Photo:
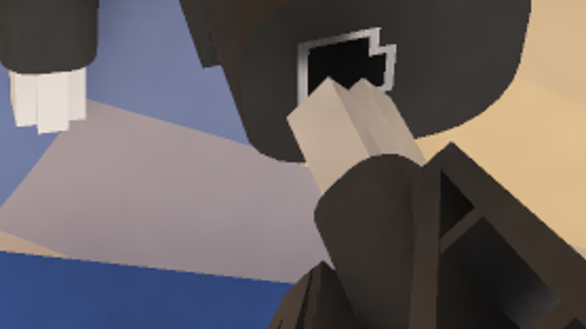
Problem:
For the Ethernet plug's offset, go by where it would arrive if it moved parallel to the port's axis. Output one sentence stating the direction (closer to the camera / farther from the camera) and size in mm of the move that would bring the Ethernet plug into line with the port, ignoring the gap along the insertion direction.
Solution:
Move it 0.8 mm farther from the camera.
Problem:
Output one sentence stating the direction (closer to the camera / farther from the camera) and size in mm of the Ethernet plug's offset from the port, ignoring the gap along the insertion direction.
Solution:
The Ethernet plug is 0.8 mm closer to the camera.
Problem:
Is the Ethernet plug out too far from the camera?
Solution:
No
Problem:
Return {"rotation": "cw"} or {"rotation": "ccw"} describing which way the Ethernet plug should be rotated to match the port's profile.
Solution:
{"rotation": "cw"}
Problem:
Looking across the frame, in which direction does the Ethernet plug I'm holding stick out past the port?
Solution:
To the left.
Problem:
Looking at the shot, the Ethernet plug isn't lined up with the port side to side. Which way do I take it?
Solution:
Right
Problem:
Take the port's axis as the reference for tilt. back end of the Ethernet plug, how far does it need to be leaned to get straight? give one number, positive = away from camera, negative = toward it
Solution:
+9.5°
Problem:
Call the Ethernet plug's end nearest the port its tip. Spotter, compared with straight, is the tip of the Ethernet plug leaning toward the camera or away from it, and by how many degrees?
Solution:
Away from the camera, 9.5°
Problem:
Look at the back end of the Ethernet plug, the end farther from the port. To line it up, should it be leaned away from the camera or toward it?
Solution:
Away
